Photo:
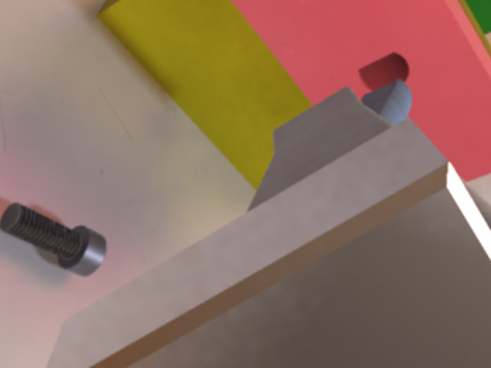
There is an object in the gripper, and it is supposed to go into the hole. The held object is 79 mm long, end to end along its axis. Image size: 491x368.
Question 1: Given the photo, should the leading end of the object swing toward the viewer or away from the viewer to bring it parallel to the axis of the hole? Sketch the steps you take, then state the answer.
Leading end at (387, 98)
10 mm back along its center line: (382, 108)
If it were straight, that would be at (390, 119)
The difference has a component of 10.1 px toward the viewer
At about 2.82 px/mm, that's 10.1 / 2.82 = 3.6 mm
Its tail end leans asin(3.6 / 10) = 21° that way, so its leading end points away from the viewer
Final answer: toward

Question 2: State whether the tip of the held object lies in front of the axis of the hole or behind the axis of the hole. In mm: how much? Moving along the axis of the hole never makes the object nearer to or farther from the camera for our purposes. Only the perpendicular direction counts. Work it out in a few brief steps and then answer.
Leading end at (387, 98), hole at (383, 72)
Gap along the axis ≈ 17.5 mm
Pushed straight in, it lands at (383, 65)
Its miss has a component of 6.5 px toward the viewer
Scale that way ≈ 2.63 px/mm
Offset = 6.5 / 2.63 = 2.5 mm
Final answer: 2.5 mm in front

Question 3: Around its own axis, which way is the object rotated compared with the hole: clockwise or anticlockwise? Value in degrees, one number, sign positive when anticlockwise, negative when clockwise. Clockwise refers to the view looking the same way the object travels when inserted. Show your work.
Across its leading end, its midline runs from (379, 82) to (396, 114)
Matched to the hole, that would run from (379, 82) to (396, 114)
So it's rolled about 0°
Final answer: 0

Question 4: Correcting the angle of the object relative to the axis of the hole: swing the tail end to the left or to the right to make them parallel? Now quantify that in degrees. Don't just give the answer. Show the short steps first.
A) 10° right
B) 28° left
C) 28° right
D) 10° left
Leading end at (387, 98)
10 mm back along its center line: (382, 108)
If it were straight, that would be at (390, 119)
The difference has a component of 6.7 px to the left
At about 3.69 px/mm, that's 6.7 / 3.69 = 1.8 mm
Its tail end leans asin(1.8 / 10) = 10° that way, so its leading end points to the right
Final answer: A

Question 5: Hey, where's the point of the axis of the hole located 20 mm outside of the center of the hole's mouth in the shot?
(387, 110)

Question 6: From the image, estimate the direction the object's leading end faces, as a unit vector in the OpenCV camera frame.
[0.38, -0.30, 0.88]

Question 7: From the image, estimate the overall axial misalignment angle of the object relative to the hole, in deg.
24
